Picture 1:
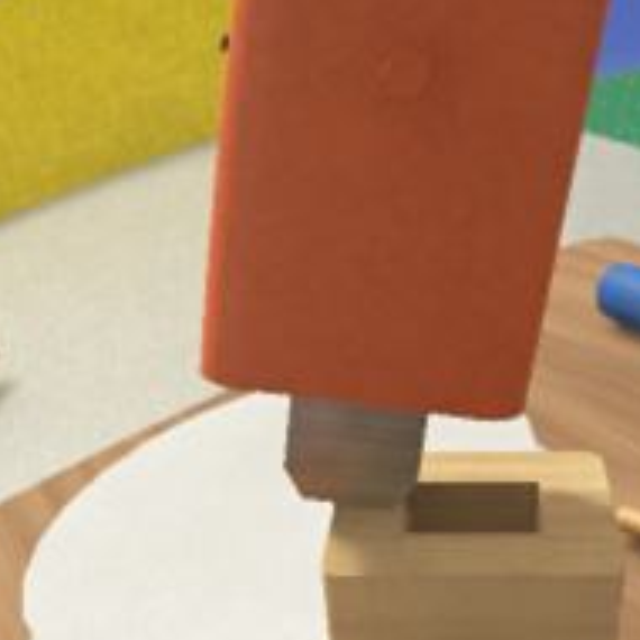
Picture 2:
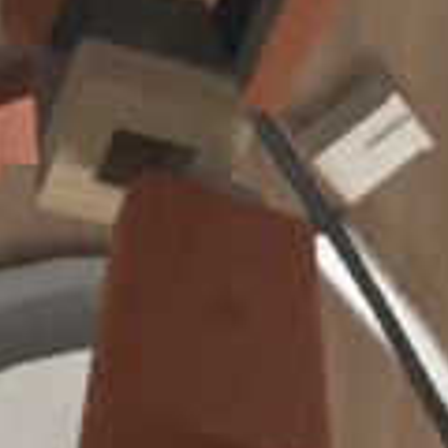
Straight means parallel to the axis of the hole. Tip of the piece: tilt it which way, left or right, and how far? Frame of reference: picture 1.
9.8° to the right

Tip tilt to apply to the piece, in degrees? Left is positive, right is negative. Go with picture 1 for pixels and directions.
-9.8°

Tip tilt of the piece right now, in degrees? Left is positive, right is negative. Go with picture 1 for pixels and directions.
+9.8°

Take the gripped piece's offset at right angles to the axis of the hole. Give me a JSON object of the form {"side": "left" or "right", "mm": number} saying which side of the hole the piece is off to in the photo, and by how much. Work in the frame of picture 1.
{"side": "left", "mm": 7.0}

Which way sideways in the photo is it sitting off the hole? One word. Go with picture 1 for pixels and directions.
left

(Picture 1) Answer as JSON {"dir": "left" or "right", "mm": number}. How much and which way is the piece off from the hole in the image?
{"dir": "left", "mm": 7.0}

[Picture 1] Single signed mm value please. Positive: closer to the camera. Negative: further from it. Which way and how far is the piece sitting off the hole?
-0.9
